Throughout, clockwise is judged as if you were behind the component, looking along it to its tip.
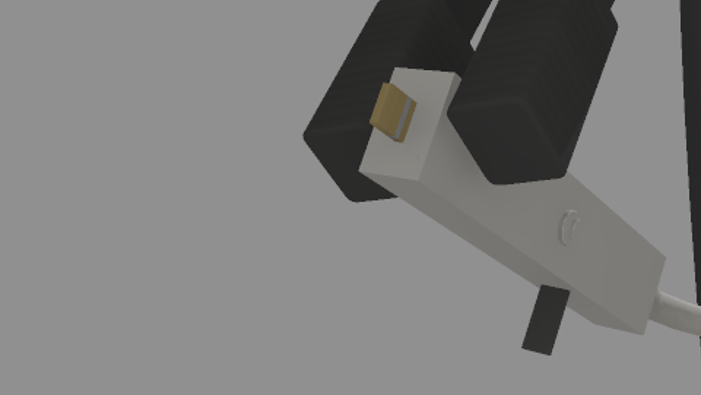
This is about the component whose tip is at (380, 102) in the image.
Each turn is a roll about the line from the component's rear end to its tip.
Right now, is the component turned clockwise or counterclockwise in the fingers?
Counterclockwise
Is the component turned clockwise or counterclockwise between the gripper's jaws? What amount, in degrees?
13° counterclockwise
